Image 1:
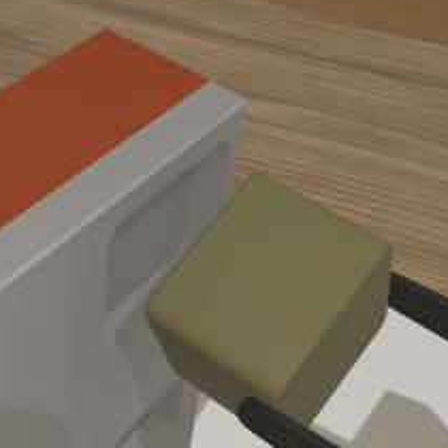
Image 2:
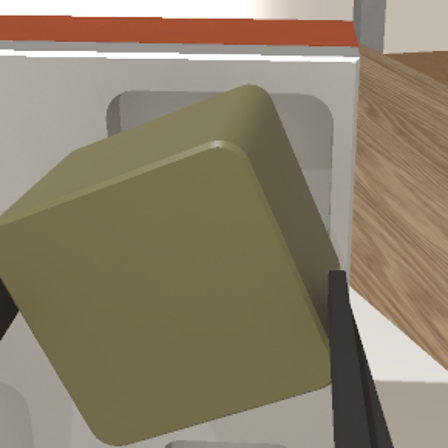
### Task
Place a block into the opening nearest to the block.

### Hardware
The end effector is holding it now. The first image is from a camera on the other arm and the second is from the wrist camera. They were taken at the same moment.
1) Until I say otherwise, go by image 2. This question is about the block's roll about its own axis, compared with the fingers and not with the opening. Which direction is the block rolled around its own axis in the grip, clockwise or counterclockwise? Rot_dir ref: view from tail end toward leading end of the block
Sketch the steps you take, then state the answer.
Across its leading end, its midline runs from [158, 121] to [246, 305]
Square in the fingers, that would run from [200, 114] to [207, 310]
So it's rolled about 23° counterclockwise
=> counterclockwise
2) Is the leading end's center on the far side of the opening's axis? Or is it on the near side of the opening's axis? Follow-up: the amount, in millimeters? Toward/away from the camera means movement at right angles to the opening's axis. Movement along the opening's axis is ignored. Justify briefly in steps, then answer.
Image 2: leading end at [204, 217], opening at [221, 199]
Image 1: leading end at [214, 277], opening at [167, 252]
Let g be the gap along the axis, d the offset away from image 2's camera, and s the offset to the right in image 2
s ≈ -2.2 mm
In image 2 it looks 4.8 mm out along the axis: 0.41 g + 0.91 d + 0.01 s = 4.8
In image 1 it looks 14.0 mm out along the axis: 0.92 g + 0.2 d + 0.34 s = 14.0
Solving: g = 16.5 mm, d = -2.1 mm
=> 2.1 mm to the near side
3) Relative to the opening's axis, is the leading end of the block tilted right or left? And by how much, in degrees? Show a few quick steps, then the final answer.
Leading end at [204, 217]
30 mm back along its center line: [173, 286]
If it were straight, that would be at [178, 287]
The difference has a component of 5.3 px left
At about 5.75 px/mm, that's 5.3 / 5.75 = 0.9 mm
Its tail end leans asin(0.9 / 30) = 2° that way, so its leading end points right
=> 2° right
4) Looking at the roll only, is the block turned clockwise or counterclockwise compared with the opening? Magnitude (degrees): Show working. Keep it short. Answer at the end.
Across its leading end, its midline runs from [158, 121] to [246, 305]
Matched to the opening, that would run from [200, 114] to [207, 310]
So it's rolled about 23° counterclockwise
=> 23° counterclockwise
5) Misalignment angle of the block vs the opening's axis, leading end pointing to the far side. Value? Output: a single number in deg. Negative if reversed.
0
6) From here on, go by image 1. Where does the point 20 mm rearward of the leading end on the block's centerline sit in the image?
[276, 316]
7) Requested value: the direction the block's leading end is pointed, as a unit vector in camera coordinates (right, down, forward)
[-0.76, -0.49, 0.42]
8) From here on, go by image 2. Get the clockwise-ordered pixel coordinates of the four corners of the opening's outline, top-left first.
[103, 89], [334, 94], [327, 297], [121, 291]
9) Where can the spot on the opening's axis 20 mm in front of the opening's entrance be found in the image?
[208, 235]
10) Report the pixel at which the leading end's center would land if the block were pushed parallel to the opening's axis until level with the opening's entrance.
[215, 188]
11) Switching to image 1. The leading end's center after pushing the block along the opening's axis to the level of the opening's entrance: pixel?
[164, 247]
